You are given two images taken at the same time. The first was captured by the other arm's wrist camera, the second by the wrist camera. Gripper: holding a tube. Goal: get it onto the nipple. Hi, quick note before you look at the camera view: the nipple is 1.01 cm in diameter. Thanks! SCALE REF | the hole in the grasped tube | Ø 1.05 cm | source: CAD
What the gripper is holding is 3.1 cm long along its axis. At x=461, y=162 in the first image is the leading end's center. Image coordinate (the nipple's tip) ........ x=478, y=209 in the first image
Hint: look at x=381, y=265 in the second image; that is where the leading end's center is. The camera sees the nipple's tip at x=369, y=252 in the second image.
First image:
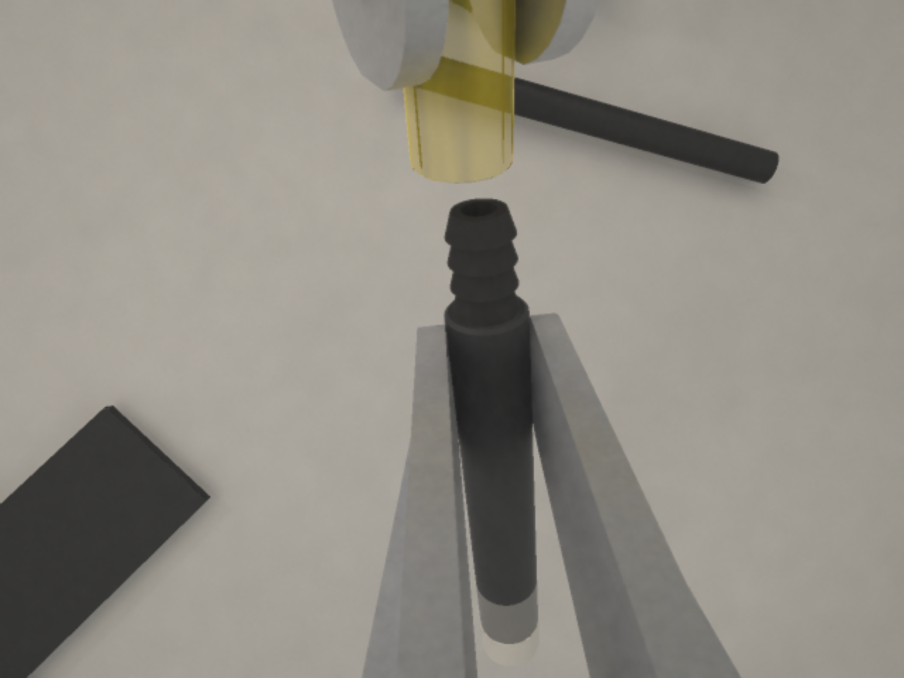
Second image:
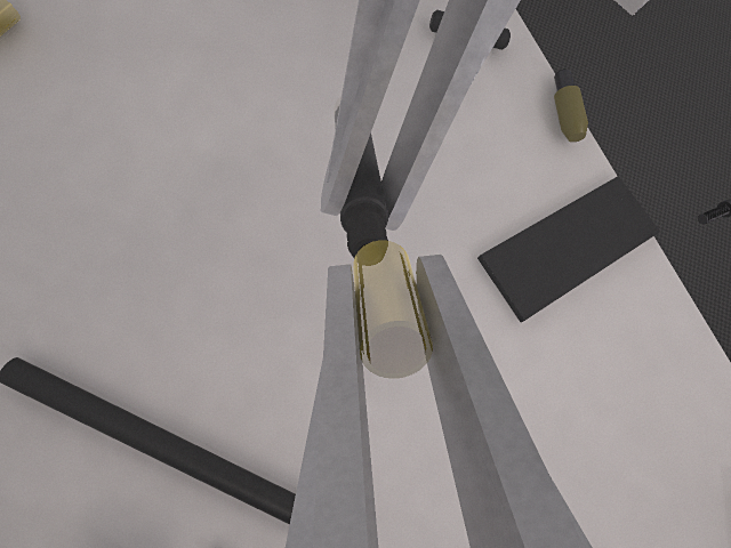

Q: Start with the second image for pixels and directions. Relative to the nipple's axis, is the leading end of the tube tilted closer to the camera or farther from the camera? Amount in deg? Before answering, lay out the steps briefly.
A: If it were straight, the tube would be seen about 36° from end-on
It's seen about 30° from end-on
Its tail end leans 36 - 30 = 6° closer to the camera, so its leading end points farther from the camera
Answer: Farther, 6°
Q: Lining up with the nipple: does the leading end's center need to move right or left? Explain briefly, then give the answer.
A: Leading end at x=381, y=265, nipple at x=369, y=252
Gap along the axis ≈ 7.2 mm
Pushed straight on, it lands at x=378, y=247
Its miss has a component of 10.2 px right
Scale that way ≈ 4.17 px/mm
Offset = 10.2 / 4.17 = 2.4 mm
Answer: Left
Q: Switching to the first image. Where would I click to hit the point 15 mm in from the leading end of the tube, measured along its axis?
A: x=456, y=31
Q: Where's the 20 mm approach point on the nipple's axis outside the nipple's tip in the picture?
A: x=466, y=46
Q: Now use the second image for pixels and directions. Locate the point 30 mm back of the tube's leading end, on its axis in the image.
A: x=396, y=347
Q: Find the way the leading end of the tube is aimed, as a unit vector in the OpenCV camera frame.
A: [-0.09, -0.51, 0.85]
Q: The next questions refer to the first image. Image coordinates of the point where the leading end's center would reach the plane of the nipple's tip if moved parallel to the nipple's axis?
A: x=466, y=215
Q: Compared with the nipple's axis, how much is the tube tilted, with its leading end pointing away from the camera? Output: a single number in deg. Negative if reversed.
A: 5
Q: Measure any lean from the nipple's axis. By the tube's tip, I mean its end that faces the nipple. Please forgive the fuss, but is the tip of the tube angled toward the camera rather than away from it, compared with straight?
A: No
